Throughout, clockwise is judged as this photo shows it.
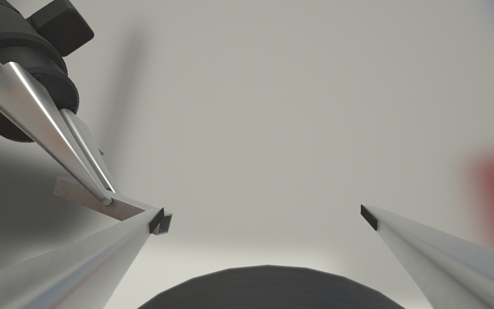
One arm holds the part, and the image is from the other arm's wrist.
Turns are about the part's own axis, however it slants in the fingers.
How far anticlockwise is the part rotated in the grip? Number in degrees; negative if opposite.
25
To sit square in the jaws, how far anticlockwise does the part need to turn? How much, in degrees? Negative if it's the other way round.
-25
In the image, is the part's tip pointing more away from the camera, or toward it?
Toward
